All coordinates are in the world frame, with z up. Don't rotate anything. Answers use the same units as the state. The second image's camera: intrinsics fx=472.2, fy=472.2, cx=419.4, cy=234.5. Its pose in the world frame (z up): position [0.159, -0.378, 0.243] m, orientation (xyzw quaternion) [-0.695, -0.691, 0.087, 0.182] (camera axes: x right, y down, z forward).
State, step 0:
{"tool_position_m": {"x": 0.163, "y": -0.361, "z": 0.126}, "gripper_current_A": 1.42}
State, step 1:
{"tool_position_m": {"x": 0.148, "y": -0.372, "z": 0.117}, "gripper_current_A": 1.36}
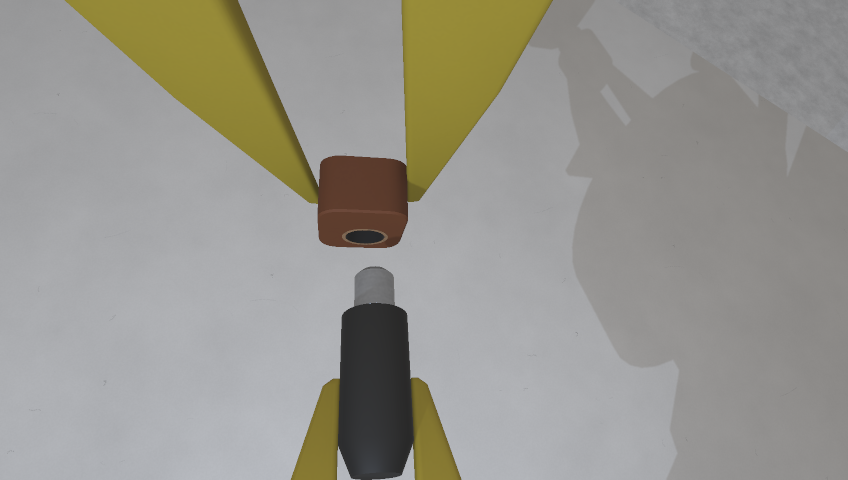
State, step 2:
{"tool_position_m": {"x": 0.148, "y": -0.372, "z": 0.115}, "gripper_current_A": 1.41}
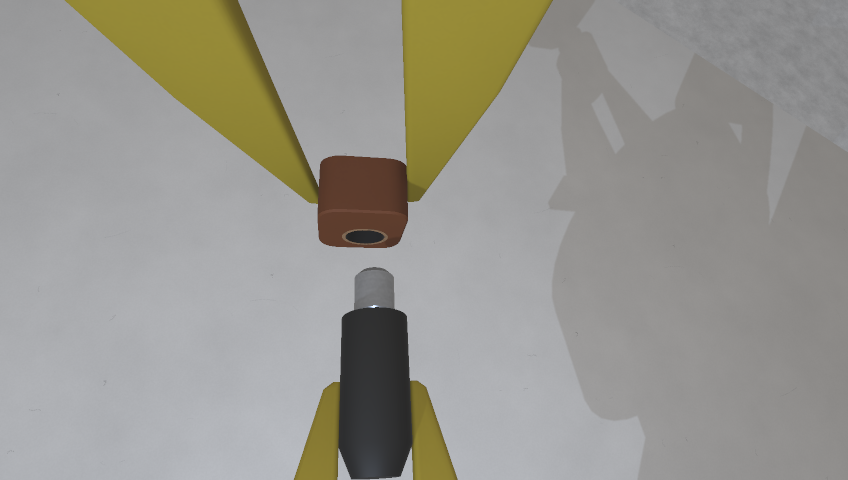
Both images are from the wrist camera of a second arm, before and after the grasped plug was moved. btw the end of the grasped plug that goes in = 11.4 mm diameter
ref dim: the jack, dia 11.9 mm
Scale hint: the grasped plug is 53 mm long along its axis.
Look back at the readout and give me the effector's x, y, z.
{"x": 0.148, "y": -0.372, "z": 0.115}
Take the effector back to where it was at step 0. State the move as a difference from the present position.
{"x": 0.015, "y": 0.011, "z": 0.011}
